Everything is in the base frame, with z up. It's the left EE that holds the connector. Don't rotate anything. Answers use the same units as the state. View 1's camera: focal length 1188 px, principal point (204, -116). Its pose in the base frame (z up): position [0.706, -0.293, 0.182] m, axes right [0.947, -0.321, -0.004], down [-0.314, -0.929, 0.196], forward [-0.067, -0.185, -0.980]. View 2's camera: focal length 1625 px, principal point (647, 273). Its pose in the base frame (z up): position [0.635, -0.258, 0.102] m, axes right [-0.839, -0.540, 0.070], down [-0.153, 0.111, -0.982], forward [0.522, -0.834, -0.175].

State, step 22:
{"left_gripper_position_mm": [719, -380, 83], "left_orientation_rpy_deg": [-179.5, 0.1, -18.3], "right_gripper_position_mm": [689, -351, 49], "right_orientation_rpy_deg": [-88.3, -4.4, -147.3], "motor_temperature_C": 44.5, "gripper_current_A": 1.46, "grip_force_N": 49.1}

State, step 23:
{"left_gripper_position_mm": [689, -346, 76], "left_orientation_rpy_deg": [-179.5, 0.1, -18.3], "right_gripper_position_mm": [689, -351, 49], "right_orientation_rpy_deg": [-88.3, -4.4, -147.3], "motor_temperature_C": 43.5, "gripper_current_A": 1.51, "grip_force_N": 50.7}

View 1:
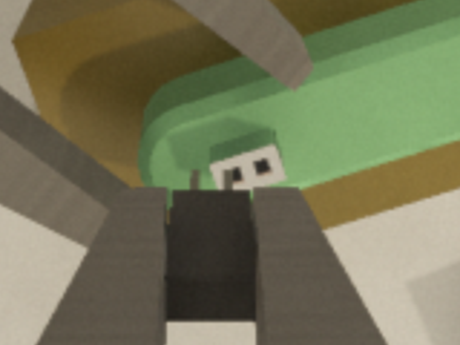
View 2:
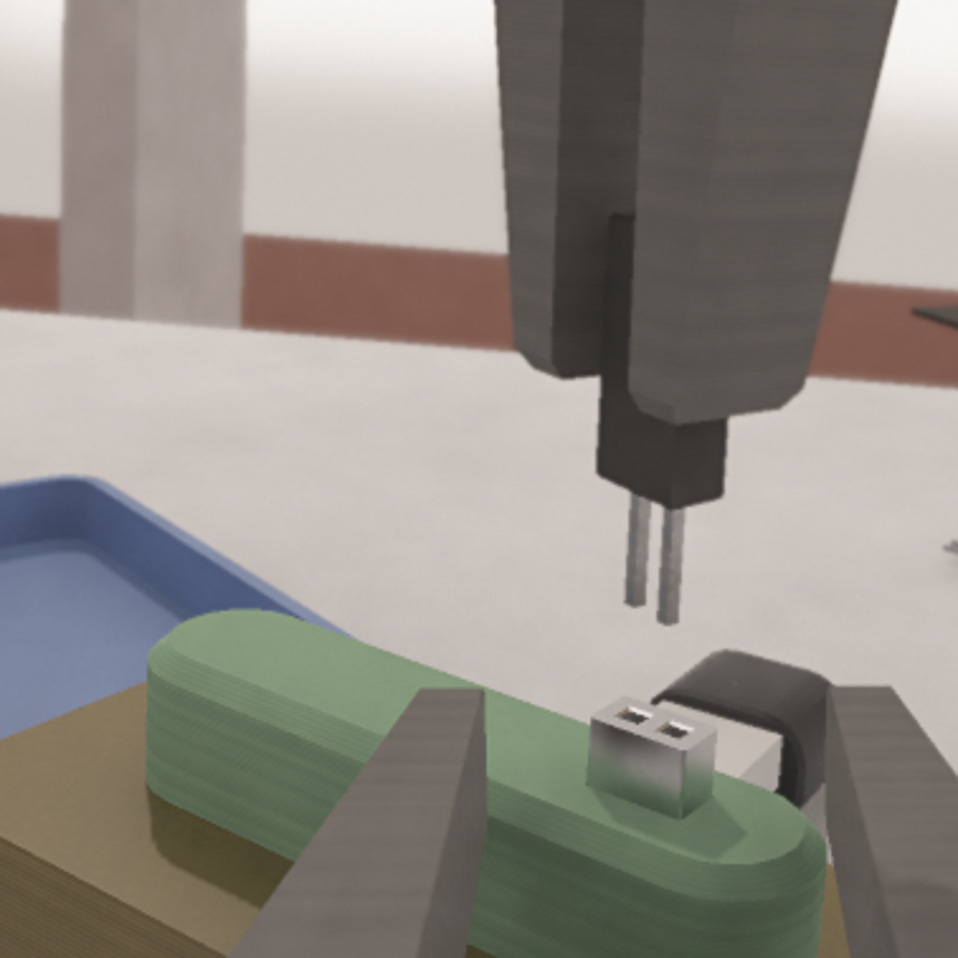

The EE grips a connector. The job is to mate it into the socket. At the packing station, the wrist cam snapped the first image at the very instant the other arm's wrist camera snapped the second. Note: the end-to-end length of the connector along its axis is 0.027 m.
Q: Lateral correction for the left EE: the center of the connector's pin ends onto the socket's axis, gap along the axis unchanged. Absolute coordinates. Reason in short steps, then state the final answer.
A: Now at [689, -346, 76]
Move by [3, -6, 0]
x: 689 + 3 = 692
y: -346 - 6 = -352
z: 76 + 0 = 76
Final answer: [692, -352, 76]
